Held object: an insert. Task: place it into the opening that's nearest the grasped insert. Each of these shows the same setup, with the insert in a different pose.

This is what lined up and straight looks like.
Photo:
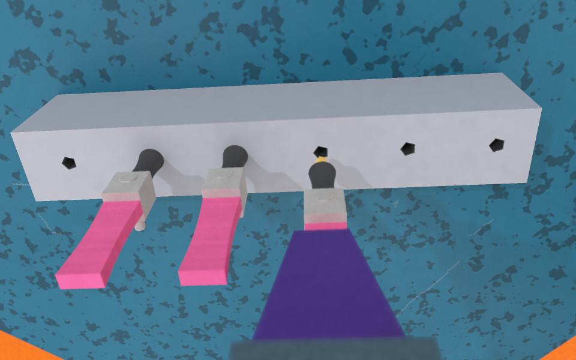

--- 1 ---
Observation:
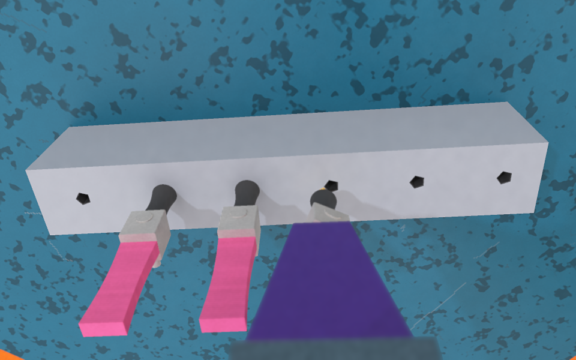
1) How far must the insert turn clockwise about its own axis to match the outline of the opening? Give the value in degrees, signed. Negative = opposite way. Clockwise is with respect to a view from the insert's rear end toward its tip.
-25
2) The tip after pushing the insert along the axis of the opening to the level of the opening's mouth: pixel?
[322, 186]

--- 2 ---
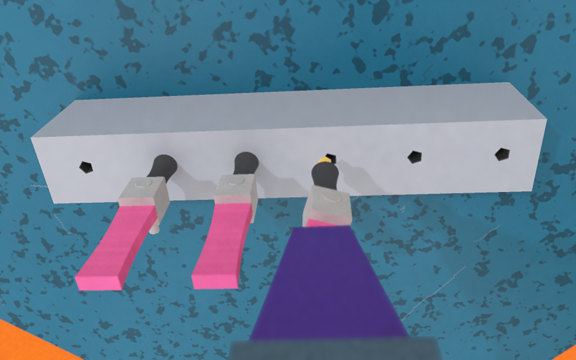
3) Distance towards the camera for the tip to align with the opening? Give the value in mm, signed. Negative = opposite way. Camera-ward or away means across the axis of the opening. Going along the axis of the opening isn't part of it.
-4
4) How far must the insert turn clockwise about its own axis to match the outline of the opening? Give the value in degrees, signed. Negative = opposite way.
-17
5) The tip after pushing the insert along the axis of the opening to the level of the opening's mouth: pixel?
[324, 148]

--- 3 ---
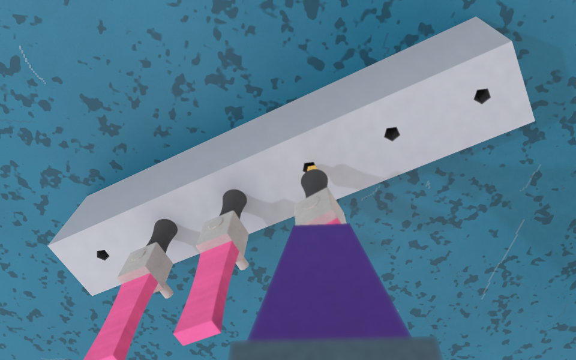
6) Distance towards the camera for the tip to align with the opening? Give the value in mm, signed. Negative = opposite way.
-1
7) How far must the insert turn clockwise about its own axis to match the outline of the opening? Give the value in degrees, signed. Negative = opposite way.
4
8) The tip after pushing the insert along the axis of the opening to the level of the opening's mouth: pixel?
[312, 166]

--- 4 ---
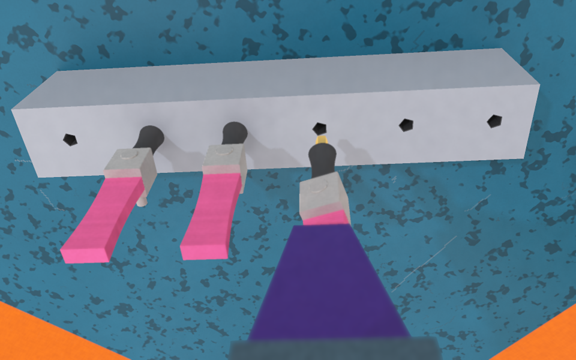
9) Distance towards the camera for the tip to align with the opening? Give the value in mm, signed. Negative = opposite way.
-2
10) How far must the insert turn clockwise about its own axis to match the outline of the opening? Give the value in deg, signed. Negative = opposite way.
17
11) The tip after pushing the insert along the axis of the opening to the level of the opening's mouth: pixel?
[320, 123]

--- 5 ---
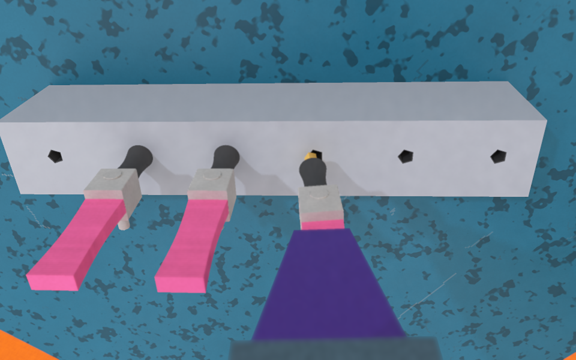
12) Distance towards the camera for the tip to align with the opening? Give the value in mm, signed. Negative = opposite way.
0
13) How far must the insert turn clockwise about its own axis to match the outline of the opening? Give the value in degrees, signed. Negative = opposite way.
2
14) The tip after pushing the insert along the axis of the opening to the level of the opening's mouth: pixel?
[310, 156]
